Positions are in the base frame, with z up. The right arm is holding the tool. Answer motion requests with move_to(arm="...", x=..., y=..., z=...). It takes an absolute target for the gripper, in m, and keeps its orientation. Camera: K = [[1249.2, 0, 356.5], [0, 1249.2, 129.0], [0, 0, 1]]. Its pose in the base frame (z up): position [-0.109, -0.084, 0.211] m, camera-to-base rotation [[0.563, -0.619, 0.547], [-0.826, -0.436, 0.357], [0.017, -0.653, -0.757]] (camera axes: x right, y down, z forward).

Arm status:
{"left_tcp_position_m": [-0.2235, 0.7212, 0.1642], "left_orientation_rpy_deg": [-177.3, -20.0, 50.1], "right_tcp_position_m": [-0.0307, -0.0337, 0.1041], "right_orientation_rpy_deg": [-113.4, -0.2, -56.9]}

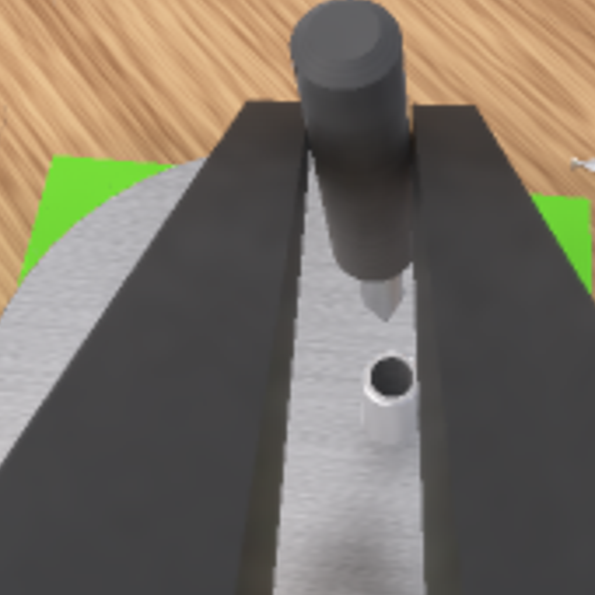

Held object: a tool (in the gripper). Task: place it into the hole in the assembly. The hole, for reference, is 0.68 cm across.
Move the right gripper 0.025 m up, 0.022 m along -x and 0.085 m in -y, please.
move_to(arm="right", x=-0.0527, y=-0.1187, z=0.1291)
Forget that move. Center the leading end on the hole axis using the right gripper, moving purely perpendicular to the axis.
move_to(arm="right", x=-0.0300, y=-0.0350, z=0.1041)
